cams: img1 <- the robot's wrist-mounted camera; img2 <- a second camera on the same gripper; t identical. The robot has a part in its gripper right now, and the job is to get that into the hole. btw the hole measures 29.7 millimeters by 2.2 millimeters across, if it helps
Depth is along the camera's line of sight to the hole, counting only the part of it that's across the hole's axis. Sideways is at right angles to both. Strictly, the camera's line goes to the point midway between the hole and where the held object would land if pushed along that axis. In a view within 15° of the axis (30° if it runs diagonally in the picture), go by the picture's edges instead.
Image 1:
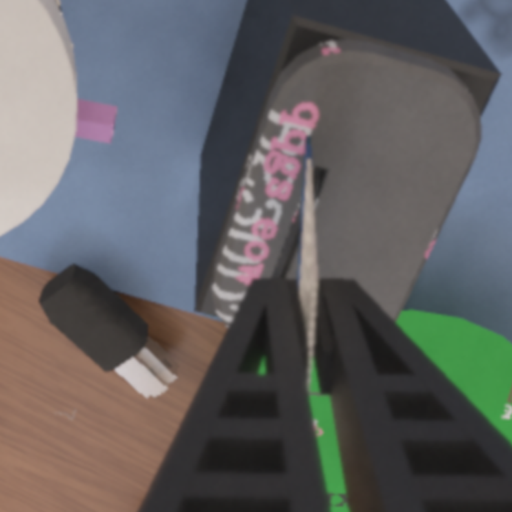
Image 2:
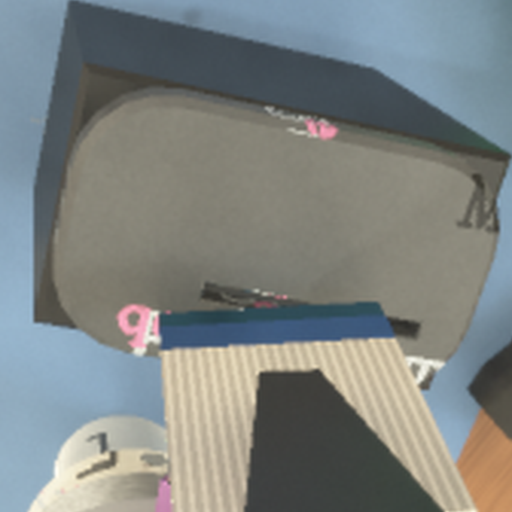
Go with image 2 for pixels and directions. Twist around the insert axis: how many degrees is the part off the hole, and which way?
16°, counterclockwise
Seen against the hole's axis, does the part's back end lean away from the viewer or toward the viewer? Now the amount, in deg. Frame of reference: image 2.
2° away
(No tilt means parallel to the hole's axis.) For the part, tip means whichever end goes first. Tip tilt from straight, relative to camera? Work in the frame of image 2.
2° toward the camera.
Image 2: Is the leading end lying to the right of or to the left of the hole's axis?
Left
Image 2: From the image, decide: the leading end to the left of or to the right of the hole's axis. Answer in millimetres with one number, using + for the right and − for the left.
-4.9
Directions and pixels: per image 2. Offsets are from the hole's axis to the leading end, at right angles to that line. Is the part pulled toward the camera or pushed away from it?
pulled
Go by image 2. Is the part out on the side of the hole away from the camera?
No
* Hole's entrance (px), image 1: (291, 245)
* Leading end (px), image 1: (303, 218)
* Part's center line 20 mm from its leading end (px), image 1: (304, 278)
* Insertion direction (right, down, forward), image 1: [0.02, -0.54, 0.84]
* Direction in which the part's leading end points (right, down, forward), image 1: [0.09, -0.48, 0.87]
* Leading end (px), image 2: (268, 310)
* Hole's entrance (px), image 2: (312, 312)
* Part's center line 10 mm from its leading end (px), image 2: (277, 345)
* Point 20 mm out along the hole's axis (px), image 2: (351, 375)
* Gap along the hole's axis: 1.6 mm
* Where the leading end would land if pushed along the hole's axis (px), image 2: (265, 305)
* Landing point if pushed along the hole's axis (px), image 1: (302, 213)
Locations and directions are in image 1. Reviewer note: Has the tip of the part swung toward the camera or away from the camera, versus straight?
The tip has swung 5° away from the camera.
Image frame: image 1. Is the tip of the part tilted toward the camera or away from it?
away
